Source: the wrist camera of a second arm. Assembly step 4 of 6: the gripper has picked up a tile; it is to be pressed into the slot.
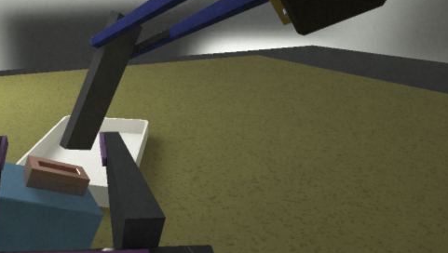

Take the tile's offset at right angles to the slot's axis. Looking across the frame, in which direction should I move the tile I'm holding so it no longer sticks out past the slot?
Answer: To the left.

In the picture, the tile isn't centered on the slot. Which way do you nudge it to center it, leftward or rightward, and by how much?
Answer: Leftward, 6 mm

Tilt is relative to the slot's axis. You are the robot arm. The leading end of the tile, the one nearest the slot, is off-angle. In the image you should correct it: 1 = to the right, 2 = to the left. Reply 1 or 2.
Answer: 1

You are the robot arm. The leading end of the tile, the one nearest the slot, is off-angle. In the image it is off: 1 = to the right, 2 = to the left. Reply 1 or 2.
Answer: 2

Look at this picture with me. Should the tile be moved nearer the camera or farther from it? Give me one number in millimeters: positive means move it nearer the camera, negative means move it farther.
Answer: +17 mm

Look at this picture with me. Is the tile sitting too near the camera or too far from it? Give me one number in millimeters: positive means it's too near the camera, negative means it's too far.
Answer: -17 mm
